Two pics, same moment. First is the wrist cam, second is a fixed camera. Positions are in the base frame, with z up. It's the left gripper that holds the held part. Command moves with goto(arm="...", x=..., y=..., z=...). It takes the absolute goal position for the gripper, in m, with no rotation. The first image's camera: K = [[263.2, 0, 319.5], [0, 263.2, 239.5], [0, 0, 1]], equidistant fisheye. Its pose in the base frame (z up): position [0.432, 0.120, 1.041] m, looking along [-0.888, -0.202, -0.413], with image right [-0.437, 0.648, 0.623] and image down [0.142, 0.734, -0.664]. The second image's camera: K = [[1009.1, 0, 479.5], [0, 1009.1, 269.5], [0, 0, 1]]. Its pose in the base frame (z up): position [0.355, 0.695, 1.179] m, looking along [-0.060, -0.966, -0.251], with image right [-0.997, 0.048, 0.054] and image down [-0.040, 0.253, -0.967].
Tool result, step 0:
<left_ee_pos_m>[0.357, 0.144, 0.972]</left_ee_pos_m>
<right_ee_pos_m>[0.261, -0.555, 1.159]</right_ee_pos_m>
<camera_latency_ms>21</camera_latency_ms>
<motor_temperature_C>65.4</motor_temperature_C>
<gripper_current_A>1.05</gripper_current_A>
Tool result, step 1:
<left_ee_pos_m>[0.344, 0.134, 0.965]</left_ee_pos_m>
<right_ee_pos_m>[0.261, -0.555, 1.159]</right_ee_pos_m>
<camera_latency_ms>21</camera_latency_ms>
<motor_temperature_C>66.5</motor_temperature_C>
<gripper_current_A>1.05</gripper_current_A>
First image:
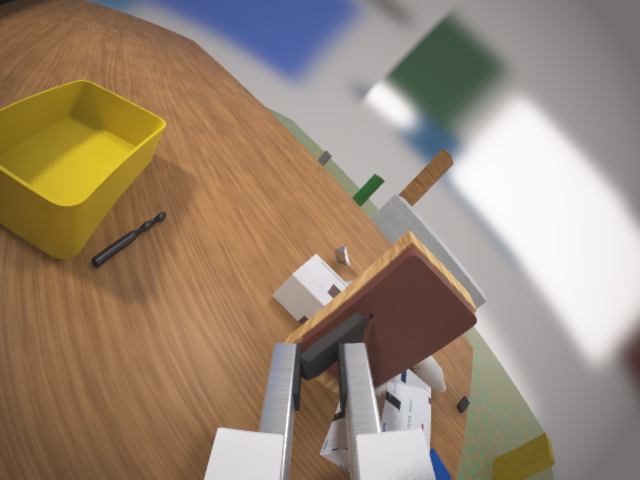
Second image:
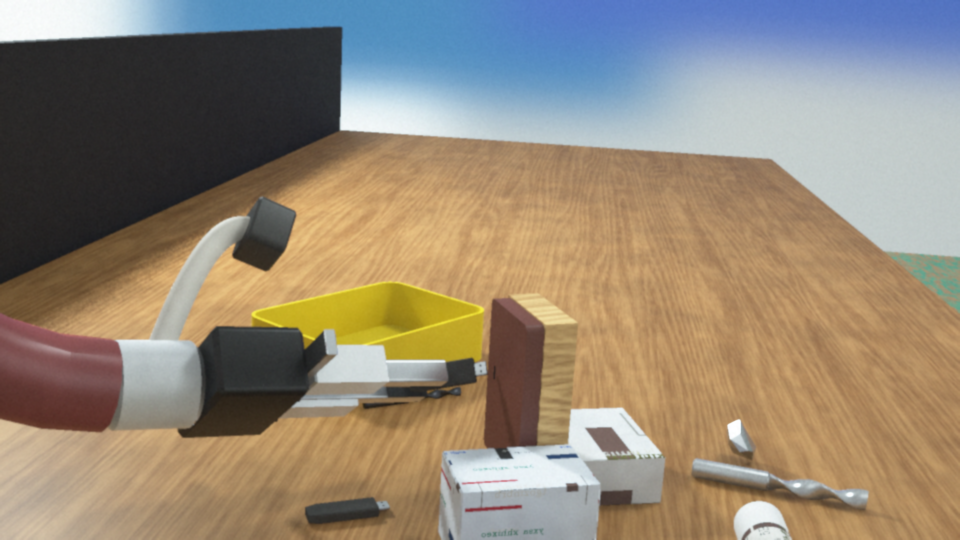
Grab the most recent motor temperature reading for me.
66.5 C
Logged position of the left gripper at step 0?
[0.357, 0.144, 0.972]
